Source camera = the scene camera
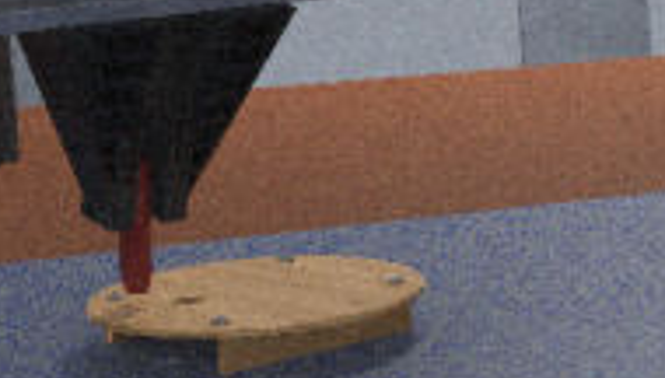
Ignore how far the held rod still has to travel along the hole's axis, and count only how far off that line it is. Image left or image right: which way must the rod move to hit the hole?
Image right

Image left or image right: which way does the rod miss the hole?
Image left

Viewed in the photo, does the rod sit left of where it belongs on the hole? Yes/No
Yes
